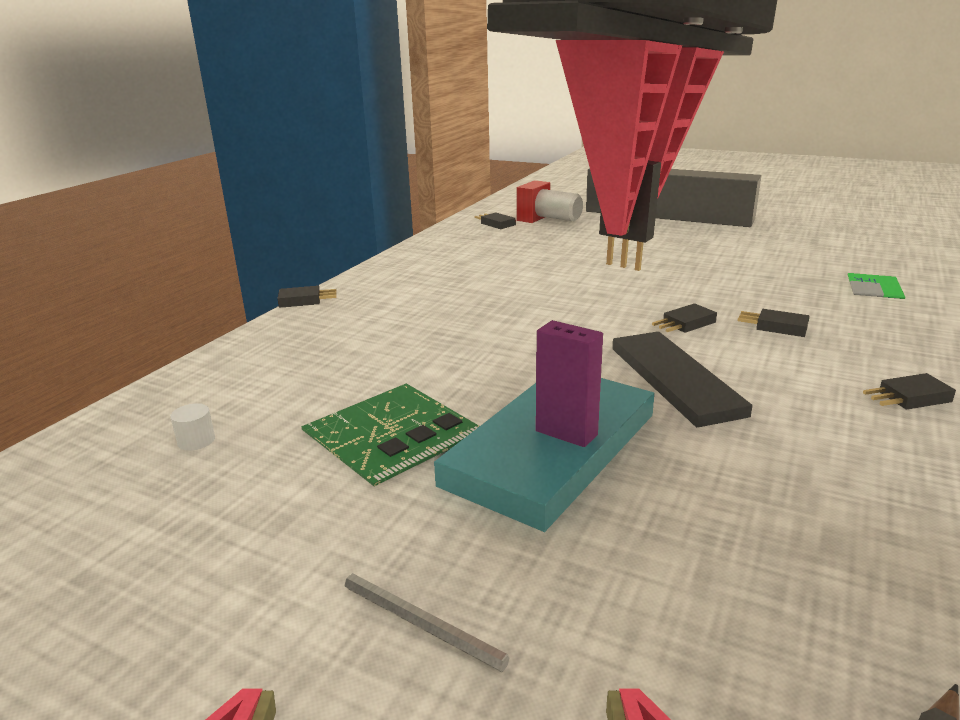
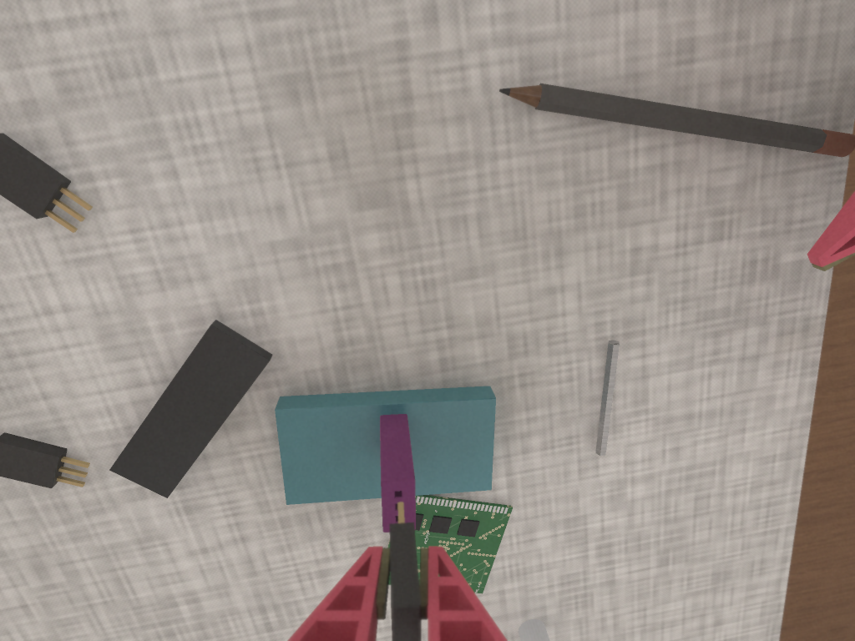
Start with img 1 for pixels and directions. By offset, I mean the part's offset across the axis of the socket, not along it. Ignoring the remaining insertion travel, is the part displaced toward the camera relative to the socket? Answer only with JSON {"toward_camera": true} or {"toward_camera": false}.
{"toward_camera": true}
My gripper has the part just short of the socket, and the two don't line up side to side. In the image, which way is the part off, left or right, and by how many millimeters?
Right, 17 mm
